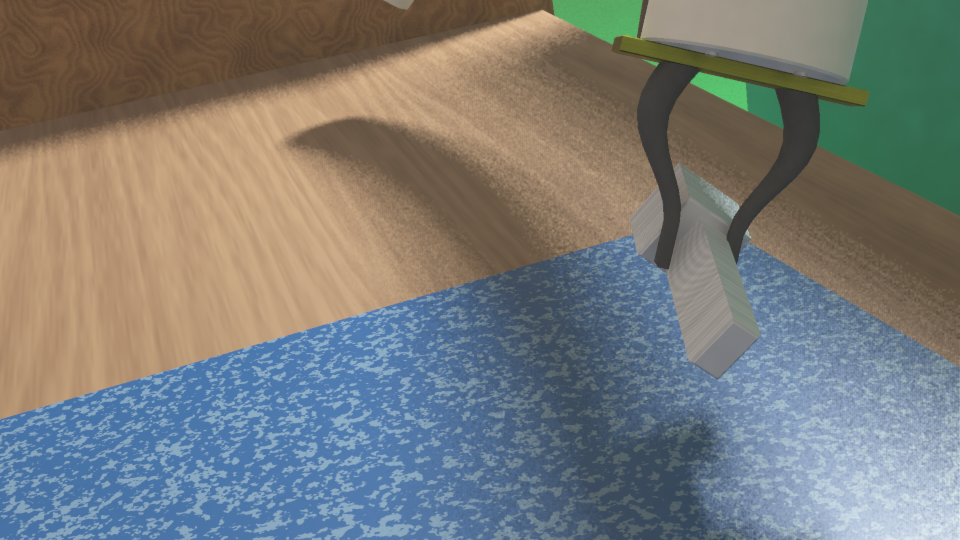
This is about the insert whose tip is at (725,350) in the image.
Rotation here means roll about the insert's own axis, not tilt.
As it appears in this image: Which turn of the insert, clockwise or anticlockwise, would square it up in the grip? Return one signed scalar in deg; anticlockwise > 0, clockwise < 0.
22
